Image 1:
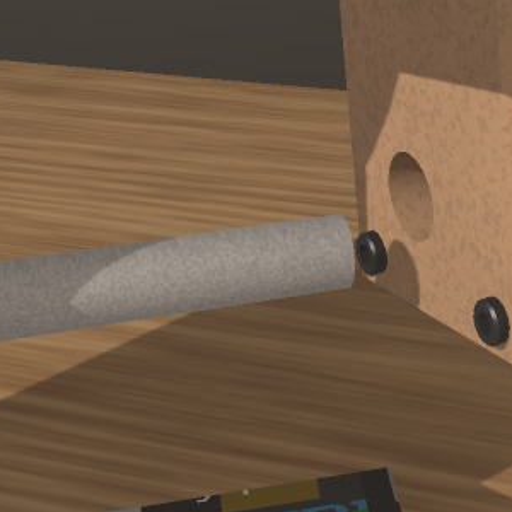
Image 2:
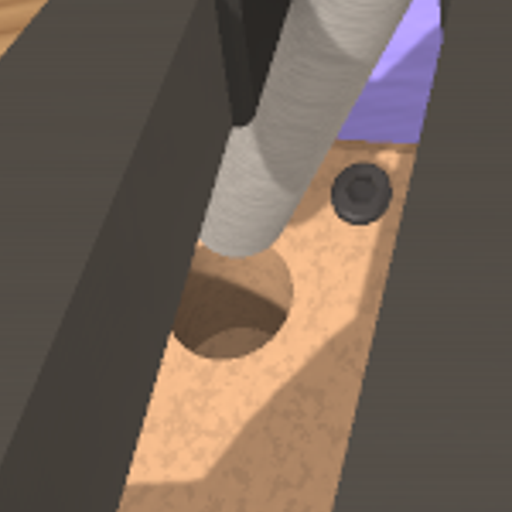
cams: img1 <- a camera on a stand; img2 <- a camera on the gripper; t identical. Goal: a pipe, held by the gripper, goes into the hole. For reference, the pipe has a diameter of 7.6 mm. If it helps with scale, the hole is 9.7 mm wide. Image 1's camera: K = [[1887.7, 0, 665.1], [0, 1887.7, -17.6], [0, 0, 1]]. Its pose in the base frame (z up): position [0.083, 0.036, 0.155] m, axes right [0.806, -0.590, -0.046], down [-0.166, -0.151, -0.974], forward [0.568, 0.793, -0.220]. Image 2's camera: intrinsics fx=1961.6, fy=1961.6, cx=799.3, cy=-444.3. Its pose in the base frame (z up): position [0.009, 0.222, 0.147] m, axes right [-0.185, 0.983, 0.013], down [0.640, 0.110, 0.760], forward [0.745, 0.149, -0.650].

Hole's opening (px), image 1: (410, 196)
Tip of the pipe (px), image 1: (344, 250)
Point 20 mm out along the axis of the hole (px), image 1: (233, 242)
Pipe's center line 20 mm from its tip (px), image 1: (148, 279)
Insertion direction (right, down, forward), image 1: [0.81, -0.17, 0.57]
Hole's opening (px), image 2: (229, 296)
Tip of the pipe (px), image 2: (240, 207)
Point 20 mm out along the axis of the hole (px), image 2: (220, 196)
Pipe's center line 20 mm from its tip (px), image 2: (286, 114)
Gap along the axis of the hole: 7.9 mm
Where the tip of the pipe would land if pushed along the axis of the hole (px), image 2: (242, 246)
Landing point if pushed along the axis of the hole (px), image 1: (411, 232)
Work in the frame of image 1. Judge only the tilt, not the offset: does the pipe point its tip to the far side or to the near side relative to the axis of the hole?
Near side
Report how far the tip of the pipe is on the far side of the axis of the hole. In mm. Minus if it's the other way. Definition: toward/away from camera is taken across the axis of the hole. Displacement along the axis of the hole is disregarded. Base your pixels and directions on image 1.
+1.8
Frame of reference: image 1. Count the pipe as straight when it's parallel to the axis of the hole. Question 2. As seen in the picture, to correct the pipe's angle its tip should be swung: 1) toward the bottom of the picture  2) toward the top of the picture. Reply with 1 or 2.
2
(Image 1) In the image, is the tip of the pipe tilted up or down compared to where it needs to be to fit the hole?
down
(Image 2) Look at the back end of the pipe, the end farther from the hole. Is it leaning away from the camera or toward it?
Toward it
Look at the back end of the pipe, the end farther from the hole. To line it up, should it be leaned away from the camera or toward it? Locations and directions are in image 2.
Away
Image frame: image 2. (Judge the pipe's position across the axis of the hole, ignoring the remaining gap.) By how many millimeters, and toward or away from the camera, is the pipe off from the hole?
3.9 mm away from the camera.
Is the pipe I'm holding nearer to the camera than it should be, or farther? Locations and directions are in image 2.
It's farther than it should be.
